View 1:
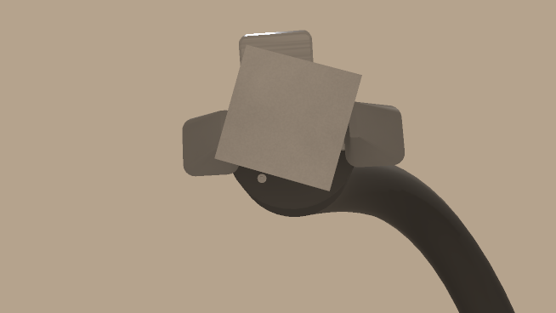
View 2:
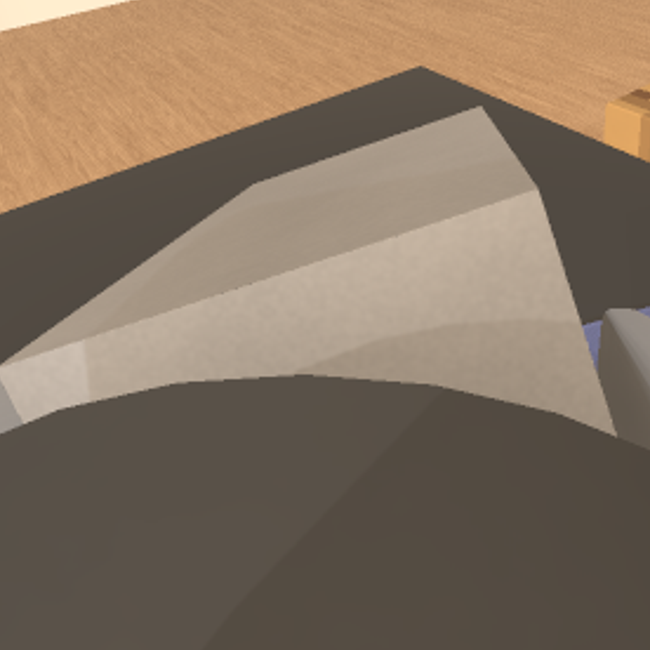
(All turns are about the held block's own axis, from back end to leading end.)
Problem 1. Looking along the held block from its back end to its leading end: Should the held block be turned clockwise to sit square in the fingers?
Yes

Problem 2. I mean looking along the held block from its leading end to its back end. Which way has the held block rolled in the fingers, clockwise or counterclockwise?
Clockwise

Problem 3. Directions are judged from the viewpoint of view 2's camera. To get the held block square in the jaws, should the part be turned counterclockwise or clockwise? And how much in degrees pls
Clockwise, 19°

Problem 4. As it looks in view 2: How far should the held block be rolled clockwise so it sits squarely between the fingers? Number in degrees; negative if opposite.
+19
